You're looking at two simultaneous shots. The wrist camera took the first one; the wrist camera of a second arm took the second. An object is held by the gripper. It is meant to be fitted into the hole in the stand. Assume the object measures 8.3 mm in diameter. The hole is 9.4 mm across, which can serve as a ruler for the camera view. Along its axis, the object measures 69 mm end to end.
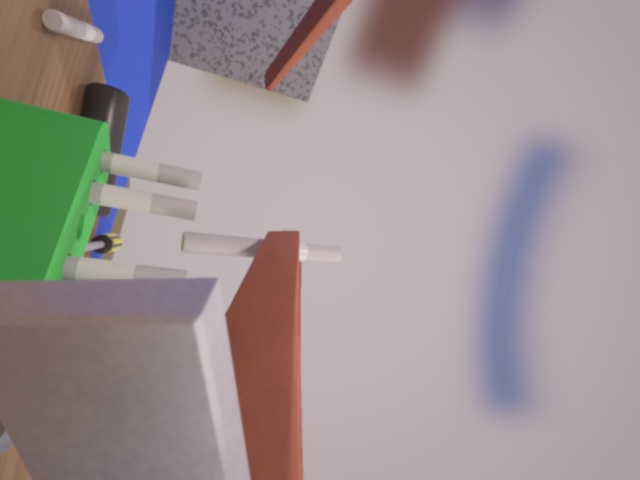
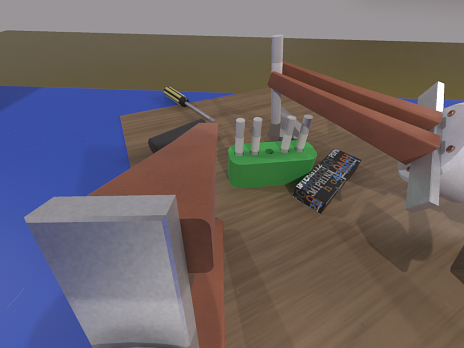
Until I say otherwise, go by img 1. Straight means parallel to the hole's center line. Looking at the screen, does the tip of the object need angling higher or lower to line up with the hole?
Higher
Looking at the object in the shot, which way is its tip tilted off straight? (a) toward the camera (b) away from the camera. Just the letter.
a
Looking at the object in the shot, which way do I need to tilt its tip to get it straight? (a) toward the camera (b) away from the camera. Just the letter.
b
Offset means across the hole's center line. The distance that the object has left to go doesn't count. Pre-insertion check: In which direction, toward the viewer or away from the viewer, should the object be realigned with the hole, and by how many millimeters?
Away from the viewer, 2 mm
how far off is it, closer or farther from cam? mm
closer, 2 mm
